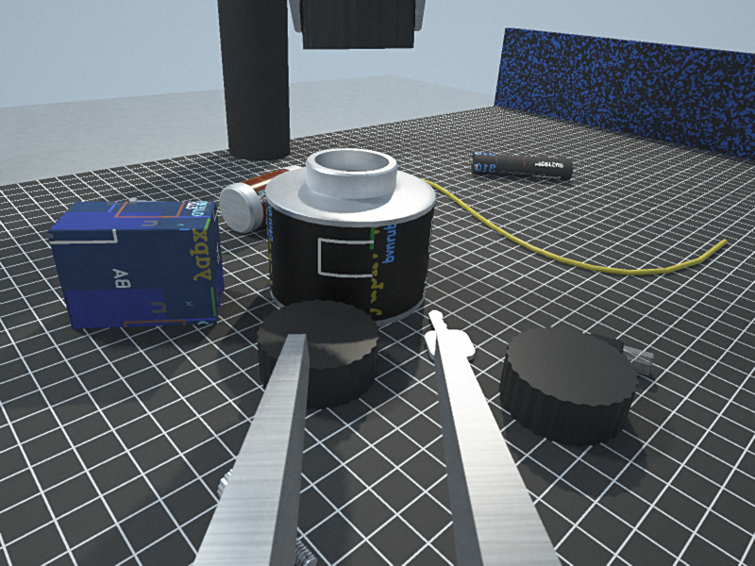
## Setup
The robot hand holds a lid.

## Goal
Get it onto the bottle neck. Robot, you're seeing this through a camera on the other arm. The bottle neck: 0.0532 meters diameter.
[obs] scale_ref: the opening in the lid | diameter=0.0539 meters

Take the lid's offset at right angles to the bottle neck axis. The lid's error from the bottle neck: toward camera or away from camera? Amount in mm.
Away from camera, 4.7 mm.
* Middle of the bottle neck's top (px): [352, 160]
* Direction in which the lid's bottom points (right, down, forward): [0.01, 0.92, 0.38]
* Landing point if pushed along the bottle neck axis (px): [355, 158]
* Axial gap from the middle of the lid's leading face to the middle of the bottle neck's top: 59.7 mm
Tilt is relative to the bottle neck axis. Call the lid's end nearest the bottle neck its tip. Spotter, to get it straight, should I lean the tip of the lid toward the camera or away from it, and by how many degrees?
Away from the camera, 6°
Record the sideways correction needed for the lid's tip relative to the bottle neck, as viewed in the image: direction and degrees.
Left, 3°
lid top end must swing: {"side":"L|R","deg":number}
{"side":"R","deg":3}
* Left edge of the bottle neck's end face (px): [308, 158]
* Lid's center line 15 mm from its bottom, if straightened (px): [359, 18]
